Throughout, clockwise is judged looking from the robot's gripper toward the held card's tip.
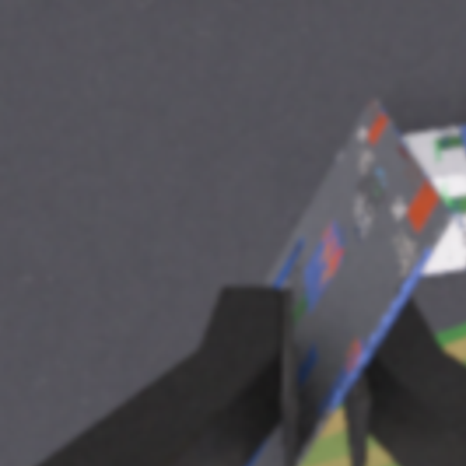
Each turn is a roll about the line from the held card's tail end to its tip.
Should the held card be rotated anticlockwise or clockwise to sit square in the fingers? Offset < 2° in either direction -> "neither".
Anticlockwise

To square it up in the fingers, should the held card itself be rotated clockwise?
No
